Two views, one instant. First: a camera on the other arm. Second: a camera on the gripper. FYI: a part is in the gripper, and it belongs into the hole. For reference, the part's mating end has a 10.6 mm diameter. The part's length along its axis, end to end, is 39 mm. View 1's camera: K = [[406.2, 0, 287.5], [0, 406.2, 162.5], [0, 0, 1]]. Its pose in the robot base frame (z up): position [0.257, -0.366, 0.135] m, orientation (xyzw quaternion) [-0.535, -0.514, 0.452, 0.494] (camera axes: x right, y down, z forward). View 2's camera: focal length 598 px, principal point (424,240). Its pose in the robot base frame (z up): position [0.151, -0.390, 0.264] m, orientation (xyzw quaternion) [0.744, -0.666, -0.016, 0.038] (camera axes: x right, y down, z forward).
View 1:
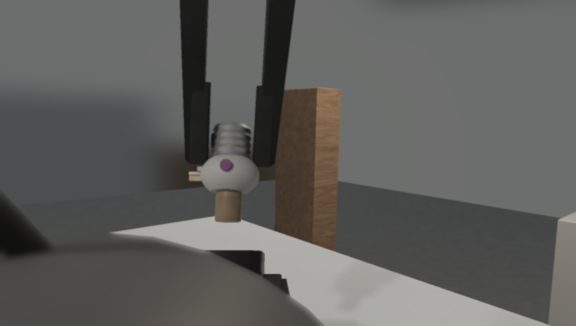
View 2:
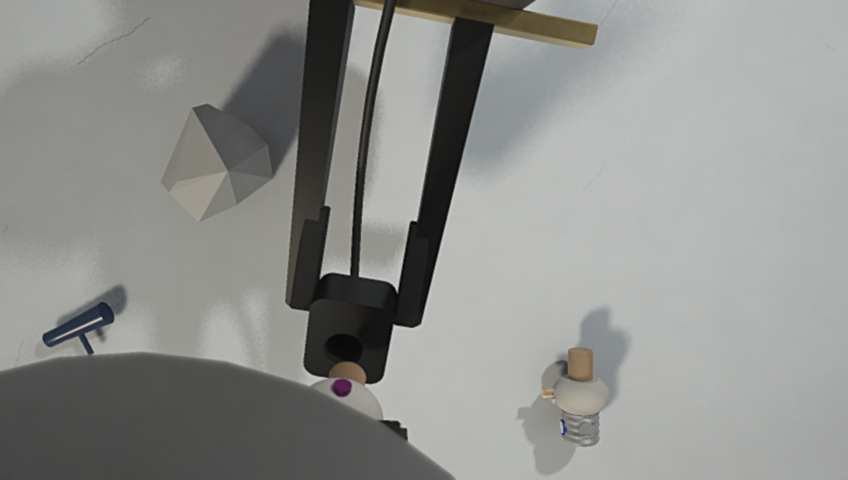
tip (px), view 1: (227,221)
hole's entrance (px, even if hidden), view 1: (233,252)
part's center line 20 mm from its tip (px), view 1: (230,172)
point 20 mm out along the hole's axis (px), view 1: (235,202)
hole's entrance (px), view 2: (343,350)
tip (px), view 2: (347,376)
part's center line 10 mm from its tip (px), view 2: (342,398)
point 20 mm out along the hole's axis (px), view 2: (333,393)
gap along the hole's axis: 12.1 mm
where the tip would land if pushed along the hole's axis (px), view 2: (352,351)
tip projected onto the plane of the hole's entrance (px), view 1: (226,252)
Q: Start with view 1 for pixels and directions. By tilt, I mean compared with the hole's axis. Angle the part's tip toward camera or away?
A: toward
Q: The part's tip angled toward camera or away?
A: away
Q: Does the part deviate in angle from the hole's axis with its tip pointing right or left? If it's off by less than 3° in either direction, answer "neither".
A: neither
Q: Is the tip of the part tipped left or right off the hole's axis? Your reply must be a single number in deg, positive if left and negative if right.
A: 0.6
